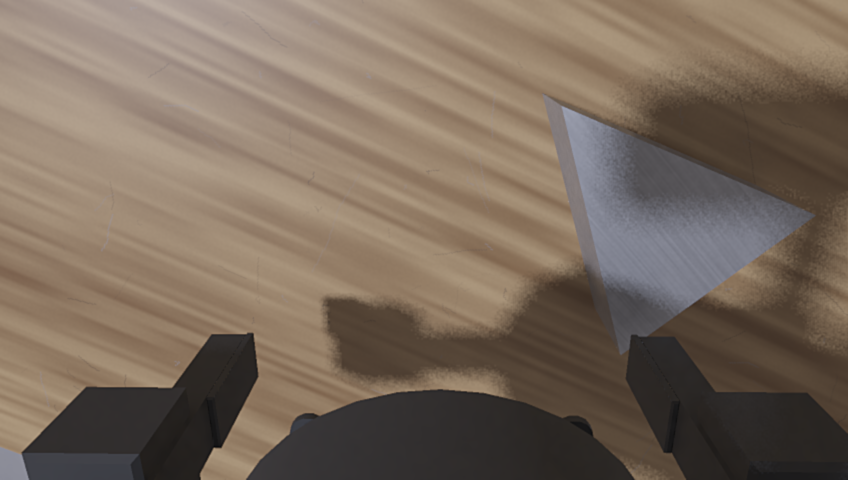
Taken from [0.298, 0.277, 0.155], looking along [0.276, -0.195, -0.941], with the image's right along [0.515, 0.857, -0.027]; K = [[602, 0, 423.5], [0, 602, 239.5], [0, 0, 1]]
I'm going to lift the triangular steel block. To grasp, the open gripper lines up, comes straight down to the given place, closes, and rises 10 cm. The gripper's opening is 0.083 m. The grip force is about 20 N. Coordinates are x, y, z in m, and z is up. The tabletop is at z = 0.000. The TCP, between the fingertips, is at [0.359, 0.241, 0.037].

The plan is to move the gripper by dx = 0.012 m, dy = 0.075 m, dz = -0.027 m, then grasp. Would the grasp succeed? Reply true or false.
true
